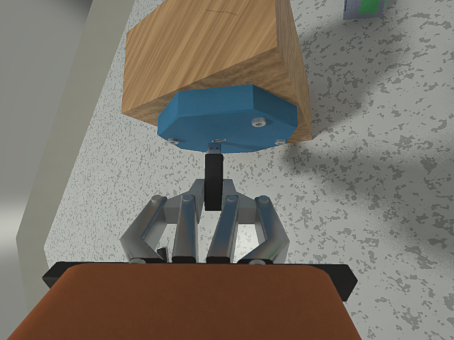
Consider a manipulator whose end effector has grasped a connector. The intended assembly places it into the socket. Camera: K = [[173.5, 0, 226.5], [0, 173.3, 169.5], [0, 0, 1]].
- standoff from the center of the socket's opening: 1 mm
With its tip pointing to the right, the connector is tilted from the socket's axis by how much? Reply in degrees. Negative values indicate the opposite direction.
1
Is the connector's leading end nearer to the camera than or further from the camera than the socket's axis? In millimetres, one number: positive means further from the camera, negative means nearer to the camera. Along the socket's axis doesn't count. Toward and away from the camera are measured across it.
2
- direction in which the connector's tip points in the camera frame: [0.00, -0.99, 0.12]
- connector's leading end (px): (214, 143)
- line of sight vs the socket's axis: 73°
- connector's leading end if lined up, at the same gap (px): (218, 142)
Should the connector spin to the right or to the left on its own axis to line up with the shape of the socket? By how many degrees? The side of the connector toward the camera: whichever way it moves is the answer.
Unclear from this view: somewhere between 35° left and 0°. I'd look again from closer, or from another side.
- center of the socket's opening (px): (218, 140)
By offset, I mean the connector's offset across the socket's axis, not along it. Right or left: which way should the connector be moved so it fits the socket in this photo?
right
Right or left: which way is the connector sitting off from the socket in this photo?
left
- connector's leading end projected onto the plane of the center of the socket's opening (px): (214, 141)
